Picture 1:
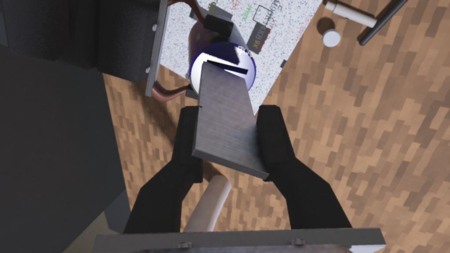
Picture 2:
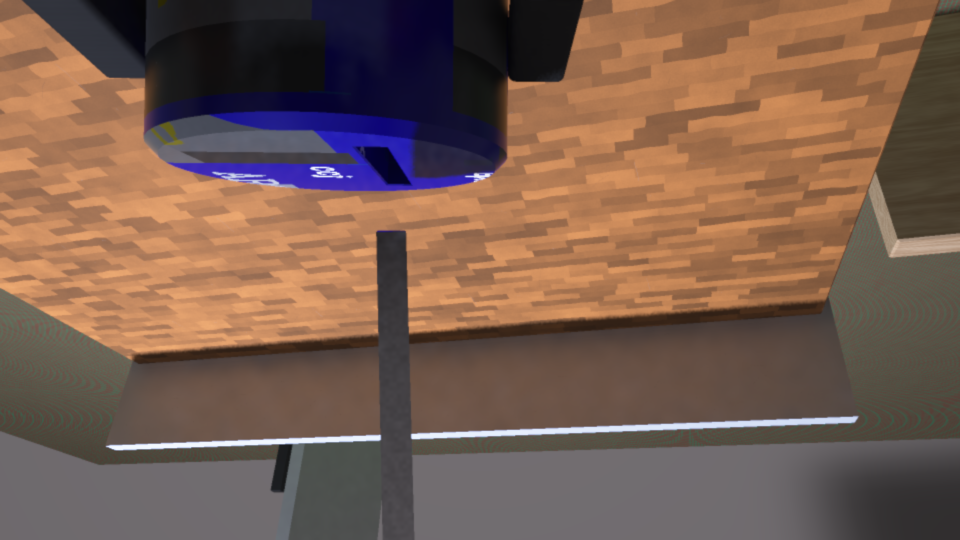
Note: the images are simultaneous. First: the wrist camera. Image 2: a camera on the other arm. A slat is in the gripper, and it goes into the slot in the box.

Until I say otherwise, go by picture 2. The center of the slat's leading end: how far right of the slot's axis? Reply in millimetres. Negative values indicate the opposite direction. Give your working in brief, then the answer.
Tip at (390, 251), slot at (387, 169)
Gap along the axis ≈ 12.7 mm
Pushed straight in, it lands at (391, 163)
Its miss has a component of 3.7 px right
Scale that way ≈ 6.82 px/mm
Offset = 3.7 / 6.82 = 0.5 mm
Answer: 0.5

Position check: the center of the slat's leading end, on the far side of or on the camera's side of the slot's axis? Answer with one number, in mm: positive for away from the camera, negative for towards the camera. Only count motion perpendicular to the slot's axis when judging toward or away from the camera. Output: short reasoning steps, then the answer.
Picture 2: tip at (390, 251), slot at (387, 169)
Picture 1: tip at (223, 71), slot at (227, 67)
Let g be the gap along the axis, d the offset away from picture 2's camera, and s the offset to the right in picture 2
s ≈ 0.5 mm
In picture 2 it looks 11.6 mm out along the axis: 0.99 g + 0.17 d = 11.6
In picture 1 it looks -3.4 mm across the axis (right is positive): 0.75 d + 0.66 s = -3.4
Solving: g = 12.6 mm, d = -5.0 mm
Answer: -5.0

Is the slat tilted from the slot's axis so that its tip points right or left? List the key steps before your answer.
Tip at (390, 251)
30 mm back along its center line: (395, 465)
If it were straight, that would be at (387, 461)
The difference has a component of 7.4 px right
At about 7.19 px/mm, that's 7.4 / 7.19 = 1.0 mm
Its tail end leans asin(1.0 / 30) = 2° that way, so its tip points left
Answer: Left

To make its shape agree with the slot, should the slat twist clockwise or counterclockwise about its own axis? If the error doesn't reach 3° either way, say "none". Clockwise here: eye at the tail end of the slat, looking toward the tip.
Counterclockwise

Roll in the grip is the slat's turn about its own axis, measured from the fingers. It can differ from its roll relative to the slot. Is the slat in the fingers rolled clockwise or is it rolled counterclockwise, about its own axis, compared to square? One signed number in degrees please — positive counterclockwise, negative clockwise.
-25

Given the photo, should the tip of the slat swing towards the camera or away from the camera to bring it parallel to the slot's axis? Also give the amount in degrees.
Towards, 6°

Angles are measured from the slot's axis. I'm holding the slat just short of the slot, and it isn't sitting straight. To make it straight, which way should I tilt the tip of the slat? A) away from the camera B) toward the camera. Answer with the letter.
B

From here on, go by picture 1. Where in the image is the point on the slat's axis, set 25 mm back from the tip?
(224, 87)

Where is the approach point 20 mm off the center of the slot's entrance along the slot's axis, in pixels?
(231, 79)

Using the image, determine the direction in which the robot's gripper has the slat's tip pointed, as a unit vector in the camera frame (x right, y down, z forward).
[-0.03, -0.54, 0.84]

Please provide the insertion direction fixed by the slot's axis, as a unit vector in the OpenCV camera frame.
[-0.11, -0.60, 0.79]

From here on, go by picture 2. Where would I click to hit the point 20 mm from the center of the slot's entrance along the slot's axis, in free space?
(385, 301)

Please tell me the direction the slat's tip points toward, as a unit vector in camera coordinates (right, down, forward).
[-0.04, -0.99, 0.13]

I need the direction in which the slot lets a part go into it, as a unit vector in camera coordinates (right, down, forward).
[0.01, -1.00, 0.03]

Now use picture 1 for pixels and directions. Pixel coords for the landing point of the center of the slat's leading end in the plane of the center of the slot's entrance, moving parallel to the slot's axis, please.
(221, 64)

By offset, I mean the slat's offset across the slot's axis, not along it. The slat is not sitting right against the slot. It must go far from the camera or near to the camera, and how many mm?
Far from the camera, by 3.7 mm.

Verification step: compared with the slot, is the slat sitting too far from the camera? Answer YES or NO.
NO
